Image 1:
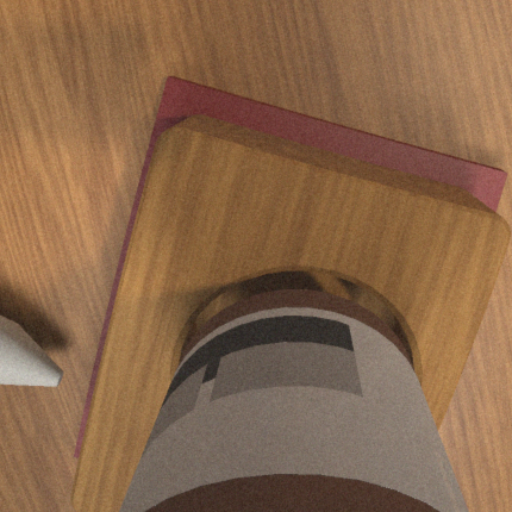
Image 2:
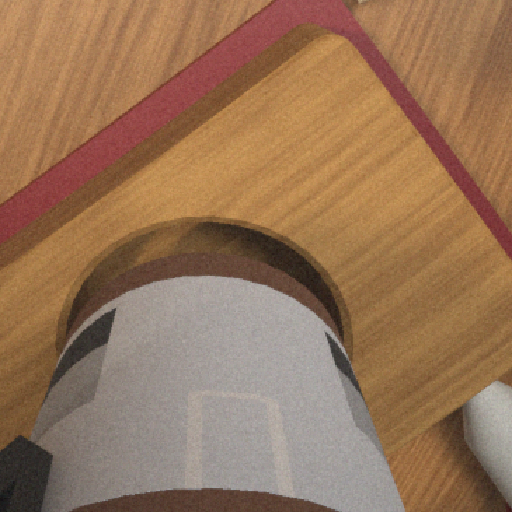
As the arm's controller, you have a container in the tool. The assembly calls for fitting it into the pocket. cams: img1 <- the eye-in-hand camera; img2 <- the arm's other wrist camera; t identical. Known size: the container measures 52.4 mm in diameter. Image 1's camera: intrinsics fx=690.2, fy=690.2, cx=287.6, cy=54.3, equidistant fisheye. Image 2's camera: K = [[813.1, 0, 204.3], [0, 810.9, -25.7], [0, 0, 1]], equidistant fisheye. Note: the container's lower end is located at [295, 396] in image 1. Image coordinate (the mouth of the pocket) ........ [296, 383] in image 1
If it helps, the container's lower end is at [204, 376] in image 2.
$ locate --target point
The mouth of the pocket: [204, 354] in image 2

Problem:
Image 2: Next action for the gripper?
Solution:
It's lined up and straight, so guide it straight in.
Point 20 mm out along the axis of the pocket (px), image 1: [297, 426]
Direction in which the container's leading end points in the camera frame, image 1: [0.01, 0.01, 1.00]
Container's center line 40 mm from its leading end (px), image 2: [204, 506]
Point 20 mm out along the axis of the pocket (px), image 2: [204, 405]
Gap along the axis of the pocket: 8 mm
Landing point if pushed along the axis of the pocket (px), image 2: [204, 358]
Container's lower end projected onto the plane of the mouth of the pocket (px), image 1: [295, 381]
